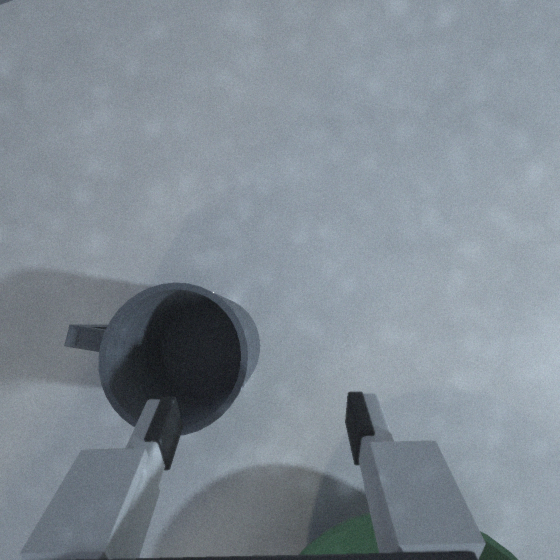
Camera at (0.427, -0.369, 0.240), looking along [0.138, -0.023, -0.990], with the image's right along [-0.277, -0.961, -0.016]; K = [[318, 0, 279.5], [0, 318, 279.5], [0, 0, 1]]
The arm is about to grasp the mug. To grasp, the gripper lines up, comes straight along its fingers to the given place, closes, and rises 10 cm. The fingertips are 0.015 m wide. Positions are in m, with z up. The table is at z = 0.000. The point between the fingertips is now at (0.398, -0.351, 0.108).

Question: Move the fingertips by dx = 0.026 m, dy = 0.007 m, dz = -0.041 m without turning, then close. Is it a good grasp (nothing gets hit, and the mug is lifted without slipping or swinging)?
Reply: Yes.

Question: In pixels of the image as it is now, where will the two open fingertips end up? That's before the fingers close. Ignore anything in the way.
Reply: (180, 345) and (303, 341)

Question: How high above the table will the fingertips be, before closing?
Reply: 0.067 m

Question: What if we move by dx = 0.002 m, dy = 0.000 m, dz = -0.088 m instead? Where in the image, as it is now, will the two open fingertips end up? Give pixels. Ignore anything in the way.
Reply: (222, 372) and (320, 370)

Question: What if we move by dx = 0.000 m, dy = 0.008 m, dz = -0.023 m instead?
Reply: (180, 403) and (320, 399)

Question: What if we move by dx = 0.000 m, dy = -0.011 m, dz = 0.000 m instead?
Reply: (207, 403) and (372, 399)

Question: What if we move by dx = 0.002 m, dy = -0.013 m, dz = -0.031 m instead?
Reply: (224, 384) and (357, 380)

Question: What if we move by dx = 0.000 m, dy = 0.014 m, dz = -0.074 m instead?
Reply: (197, 386) and (302, 383)

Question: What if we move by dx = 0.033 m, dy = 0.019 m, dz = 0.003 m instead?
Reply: (112, 345) and (276, 340)

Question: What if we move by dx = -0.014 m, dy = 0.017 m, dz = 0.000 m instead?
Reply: (145, 460) and (314, 456)

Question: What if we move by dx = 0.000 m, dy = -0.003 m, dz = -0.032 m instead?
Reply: (206, 392) and (338, 389)
